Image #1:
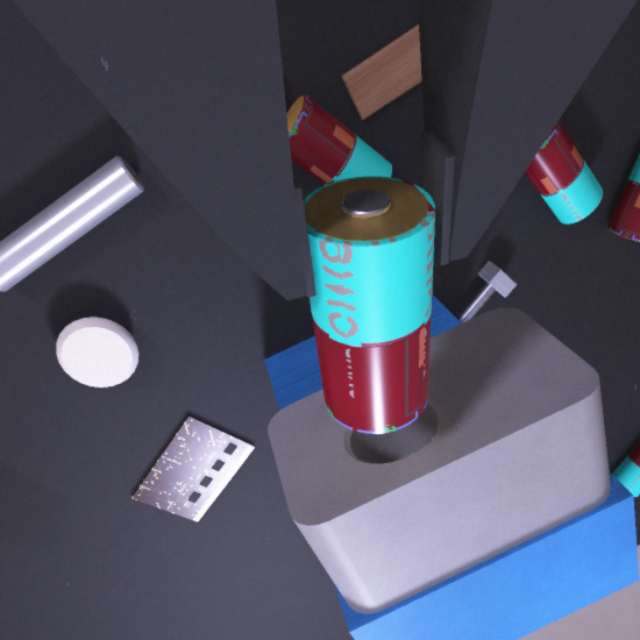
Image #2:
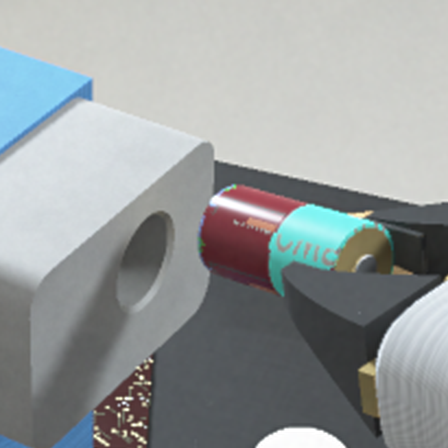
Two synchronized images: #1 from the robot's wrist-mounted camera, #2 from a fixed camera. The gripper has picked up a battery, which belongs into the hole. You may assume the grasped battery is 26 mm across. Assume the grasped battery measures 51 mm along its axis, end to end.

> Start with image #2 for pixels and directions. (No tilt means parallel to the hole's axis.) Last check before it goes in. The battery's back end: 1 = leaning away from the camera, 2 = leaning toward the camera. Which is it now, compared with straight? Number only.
2

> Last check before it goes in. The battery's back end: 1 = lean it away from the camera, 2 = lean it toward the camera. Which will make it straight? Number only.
1

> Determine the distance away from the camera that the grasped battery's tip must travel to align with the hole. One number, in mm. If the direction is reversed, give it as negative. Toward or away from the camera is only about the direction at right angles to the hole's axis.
10.4

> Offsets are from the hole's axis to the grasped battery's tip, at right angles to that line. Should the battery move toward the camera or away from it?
away

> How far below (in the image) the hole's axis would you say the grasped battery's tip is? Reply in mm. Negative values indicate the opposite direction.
-16.8

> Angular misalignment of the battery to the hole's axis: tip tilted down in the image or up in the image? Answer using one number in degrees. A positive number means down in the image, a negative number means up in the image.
2

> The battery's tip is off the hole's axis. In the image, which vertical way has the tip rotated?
Down
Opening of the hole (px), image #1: (391, 426)
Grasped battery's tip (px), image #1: (376, 396)
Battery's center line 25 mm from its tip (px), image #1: (371, 315)
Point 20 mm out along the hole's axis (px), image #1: (370, 375)
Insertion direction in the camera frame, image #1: [0.32, 0.71, 0.63]
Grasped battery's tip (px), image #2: (229, 230)
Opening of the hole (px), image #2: (146, 262)
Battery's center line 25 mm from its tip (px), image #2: (294, 250)
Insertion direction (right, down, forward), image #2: [-0.81, -0.37, 0.45]
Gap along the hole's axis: 26.2 mm
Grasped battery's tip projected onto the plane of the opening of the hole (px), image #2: (151, 202)
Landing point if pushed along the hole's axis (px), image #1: (406, 467)
